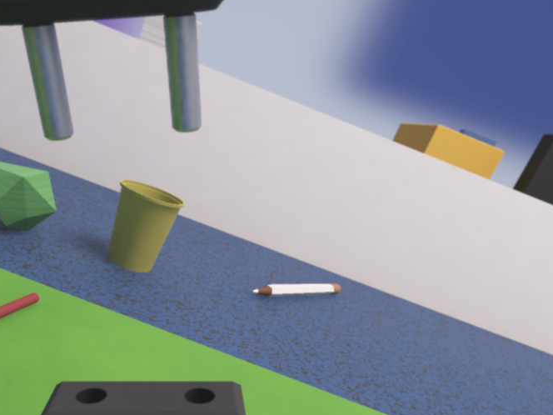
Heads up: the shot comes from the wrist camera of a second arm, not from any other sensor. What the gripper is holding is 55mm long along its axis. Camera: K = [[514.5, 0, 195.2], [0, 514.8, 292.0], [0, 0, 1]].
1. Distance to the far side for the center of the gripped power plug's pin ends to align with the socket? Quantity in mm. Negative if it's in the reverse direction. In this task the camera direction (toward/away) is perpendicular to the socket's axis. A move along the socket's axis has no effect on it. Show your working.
Tip at [123, 133], socket at [145, 395]
Gap along the axis ≈ 43.9 mm
Pushed straight in, it lands at [134, 395]
Its miss has a component of 0.8 px to the far side
Scale that way ≈ 2.88 px/mm
Offset = 0.8 / 2.88 = 0.3 mm
=> -0.3

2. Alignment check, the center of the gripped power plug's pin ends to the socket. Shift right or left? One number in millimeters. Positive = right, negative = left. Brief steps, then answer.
Tip at [123, 133], socket at [145, 395]
Gap along the axis ≈ 43.9 mm
Pushed straight in, it lands at [134, 395]
Its miss has a component of 10.9 px left
Scale that way ≈ 5.74 px/mm
Offset = 10.9 / 5.74 = 1.9 mm
=> +1.9

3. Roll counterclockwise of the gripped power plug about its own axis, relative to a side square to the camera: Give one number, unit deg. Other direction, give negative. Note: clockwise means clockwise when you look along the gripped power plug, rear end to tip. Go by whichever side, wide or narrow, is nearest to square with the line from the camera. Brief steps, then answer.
Across its tip, its midline runs from [45, 138] to [201, 128]
Square to the camera, that would run from [43, 141] to [200, 126]
So it's rolled about 8° clockwise
=> -8

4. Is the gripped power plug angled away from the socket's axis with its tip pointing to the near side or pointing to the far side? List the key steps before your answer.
Tip at [123, 133]
10 mm back along its center line: [113, 60]
If it were straight, that would be at [120, 60]
The difference has a component of 1.6 px to the near side
At about 0.78 px/mm, that's 1.6 / 0.78 = 2.1 mm
Its rear end leans asin(2.1 / 10) = 12° that way, so its tip points to the far side
=> far side

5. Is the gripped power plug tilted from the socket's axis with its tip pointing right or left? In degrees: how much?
5 degrees right

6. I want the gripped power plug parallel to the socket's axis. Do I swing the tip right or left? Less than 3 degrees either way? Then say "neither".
left
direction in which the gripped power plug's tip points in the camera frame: [0.06, 0.86, 0.51]
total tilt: 12 degrees
